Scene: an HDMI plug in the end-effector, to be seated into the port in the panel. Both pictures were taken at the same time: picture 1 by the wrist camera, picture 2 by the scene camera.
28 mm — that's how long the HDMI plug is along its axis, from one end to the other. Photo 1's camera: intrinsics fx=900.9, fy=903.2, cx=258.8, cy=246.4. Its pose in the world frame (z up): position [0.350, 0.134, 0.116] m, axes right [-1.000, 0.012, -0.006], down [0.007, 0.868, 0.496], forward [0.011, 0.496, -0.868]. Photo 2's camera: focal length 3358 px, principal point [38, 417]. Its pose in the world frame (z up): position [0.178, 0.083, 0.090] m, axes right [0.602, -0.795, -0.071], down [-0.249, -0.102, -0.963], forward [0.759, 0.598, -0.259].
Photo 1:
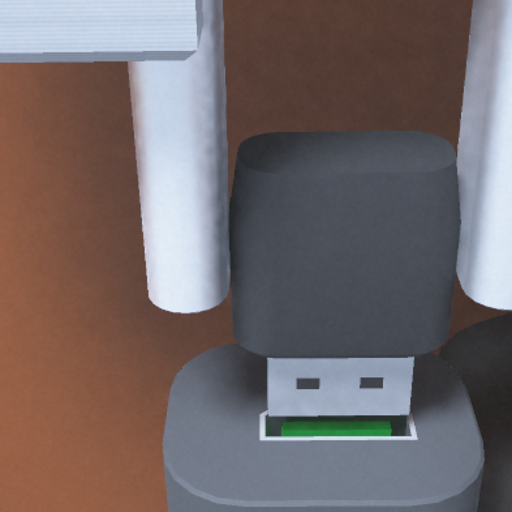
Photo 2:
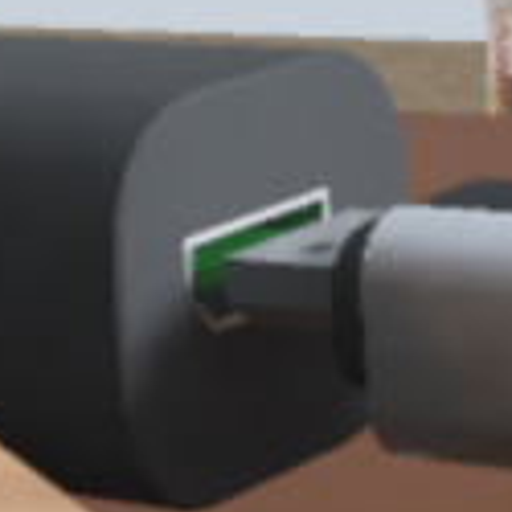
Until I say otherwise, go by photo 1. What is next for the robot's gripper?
It's lined up and straight, so push it straight in.
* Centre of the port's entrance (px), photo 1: [336, 419]
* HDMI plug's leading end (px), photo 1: [336, 402]
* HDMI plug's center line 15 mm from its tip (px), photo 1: [341, 276]
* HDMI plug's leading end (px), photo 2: [288, 268]
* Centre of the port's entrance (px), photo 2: [260, 262]
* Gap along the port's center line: 2.0 mm
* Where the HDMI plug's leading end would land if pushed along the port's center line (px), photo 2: [260, 266]
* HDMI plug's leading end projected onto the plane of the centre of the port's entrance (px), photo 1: [336, 418]
